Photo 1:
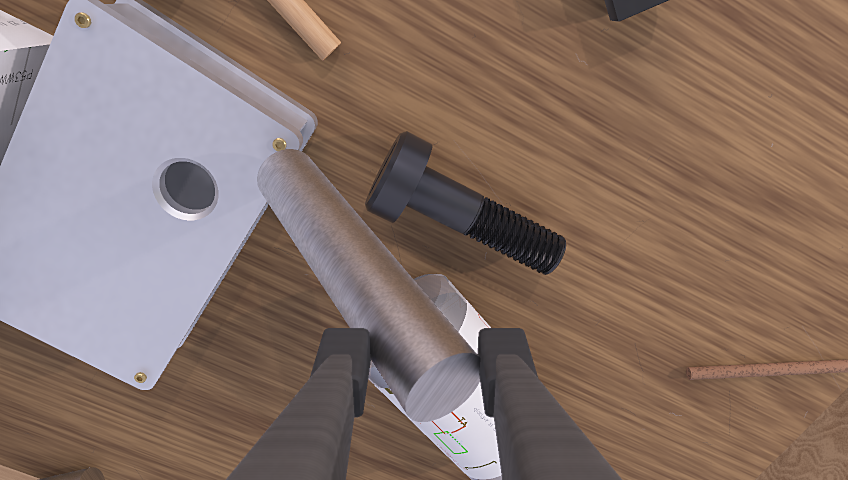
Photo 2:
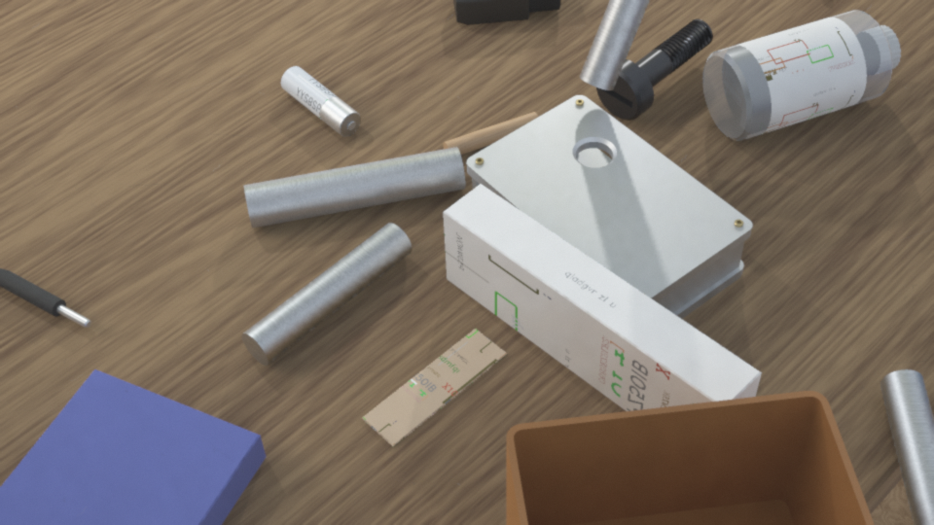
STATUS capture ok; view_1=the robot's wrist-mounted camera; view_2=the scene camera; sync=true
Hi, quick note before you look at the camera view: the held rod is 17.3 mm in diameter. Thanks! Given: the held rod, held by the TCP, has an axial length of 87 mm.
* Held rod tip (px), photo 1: (286, 176)
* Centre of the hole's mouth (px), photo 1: (185, 189)
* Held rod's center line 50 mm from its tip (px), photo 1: (360, 274)
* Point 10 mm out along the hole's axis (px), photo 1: (172, 200)
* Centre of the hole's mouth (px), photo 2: (594, 152)
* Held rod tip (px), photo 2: (596, 83)
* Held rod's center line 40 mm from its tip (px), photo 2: (628, 3)
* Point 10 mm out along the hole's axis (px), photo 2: (595, 136)
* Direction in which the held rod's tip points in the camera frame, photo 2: [-0.34, 0.87, 0.36]
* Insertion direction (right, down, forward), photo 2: [0.02, 0.66, 0.75]
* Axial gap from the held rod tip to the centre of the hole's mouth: 11.2 mm
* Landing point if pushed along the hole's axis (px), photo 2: (595, 100)
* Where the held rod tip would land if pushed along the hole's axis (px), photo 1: (294, 165)
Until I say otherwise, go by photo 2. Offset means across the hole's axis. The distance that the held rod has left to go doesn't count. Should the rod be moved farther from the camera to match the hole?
No
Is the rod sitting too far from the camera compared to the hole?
Yes
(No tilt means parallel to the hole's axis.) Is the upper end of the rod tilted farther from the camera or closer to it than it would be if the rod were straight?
farther
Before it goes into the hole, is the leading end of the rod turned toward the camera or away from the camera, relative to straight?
toward
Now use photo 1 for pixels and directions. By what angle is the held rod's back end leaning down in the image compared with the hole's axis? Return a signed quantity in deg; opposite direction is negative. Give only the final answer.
13
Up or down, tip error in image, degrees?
Up 13°
